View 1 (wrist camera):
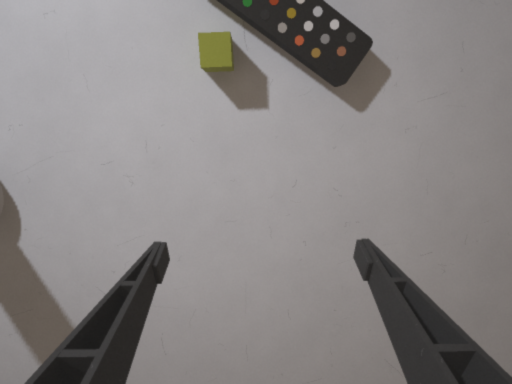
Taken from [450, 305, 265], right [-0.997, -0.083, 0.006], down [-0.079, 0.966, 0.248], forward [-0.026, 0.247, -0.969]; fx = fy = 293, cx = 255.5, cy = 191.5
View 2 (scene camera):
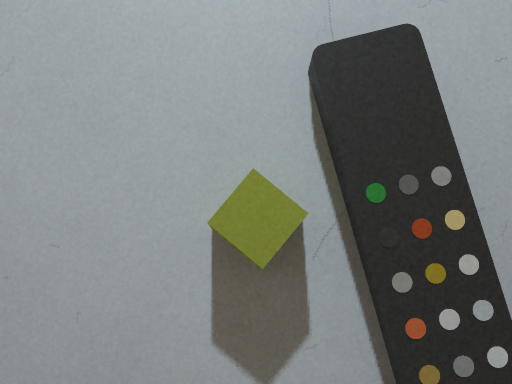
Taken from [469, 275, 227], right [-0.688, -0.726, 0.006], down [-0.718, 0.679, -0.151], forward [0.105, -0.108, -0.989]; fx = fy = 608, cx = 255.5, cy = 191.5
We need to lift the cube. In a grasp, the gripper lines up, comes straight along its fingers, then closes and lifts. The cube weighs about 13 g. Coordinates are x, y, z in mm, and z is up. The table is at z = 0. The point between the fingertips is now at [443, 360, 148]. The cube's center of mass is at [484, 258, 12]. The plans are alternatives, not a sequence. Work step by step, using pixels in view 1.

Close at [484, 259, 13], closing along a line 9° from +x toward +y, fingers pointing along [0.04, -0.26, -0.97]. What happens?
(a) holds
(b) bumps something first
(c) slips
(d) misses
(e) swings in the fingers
Open fingertips: [165, 57] and [267, 50]
Their height above the table: 13 mm
Way in: clear.
The fingers overlap it by 13 mm from their tips.
Width at the pads: 23 mm
Once gripped, the pads press on it head-on.
Weight: about 13 g
Center of mass: [217, 53]
The pads can hold that.
Answer: a

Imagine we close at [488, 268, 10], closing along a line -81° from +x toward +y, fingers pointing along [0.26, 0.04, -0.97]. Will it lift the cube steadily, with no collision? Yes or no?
Open fingertips: [205, 10] and [217, 118]
Their height above the table: 10 mm
Way in: clear.
The fingers overlap it by 17 mm from their tips.
Width at the pads: 24 mm
Once gripped, the pads press on it head-on.
Weight: about 13 g
Center of mass: [217, 53]
The pads can hold that.
Answer: Yes

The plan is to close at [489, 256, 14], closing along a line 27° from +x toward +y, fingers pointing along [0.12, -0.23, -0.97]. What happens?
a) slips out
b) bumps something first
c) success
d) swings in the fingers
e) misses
Open fingertips: [164, 70] and [257, 27]
Their height above the table: 14 mm
Way in: a finger hits the remote at [266, 31].
Answer: b

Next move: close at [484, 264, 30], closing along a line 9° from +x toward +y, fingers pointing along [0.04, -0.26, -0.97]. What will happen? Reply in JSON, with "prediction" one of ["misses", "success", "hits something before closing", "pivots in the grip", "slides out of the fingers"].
Open fingertips: [158, 60] and [267, 52]
Their height above the table: 30 mm
Way in: clear.
Between the pads: nothing. They close 5 mm short of it.
Answer: {"prediction": "misses"}

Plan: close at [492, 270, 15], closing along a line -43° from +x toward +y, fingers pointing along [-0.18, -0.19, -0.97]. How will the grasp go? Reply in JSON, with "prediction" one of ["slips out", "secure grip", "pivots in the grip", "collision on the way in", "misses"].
Open fingertips: [167, 26] and [239, 107]
Their height above the table: 15 mm
Way in: clear.
The fingers overlap it by 9 mm from their tips.
They meet a corner or a slope.
That's too steep for friction to hold.
Answer: {"prediction": "slips out"}

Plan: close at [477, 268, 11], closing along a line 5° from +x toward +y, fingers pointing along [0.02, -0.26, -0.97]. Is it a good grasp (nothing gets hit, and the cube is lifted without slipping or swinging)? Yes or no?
Open fingertips: [175, 67] and [275, 66]
Their height above the table: 11 mm
Way in: clear.
The fingers overlap it by 13 mm from their tips.
Width at the pads: 23 mm
Once gripped, the pads press on it head-on.
Weight: about 13 g
Center of mass: [217, 53]
The pads can hold that.
Answer: Yes

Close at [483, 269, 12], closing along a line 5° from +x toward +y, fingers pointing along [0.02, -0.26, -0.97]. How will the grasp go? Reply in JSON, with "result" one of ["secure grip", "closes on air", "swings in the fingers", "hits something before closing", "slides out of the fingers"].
Open fingertips: [167, 68] and [268, 66]
Their height above the table: 12 mm
Way in: clear.
The fingers overlap it by 12 mm from their tips.
Width at the pads: 23 mm
Once gripped, the pads press on it head-on.
Weight: about 13 g
Center of mass: [217, 53]
The pads can hold that.
Answer: {"result": "secure grip"}
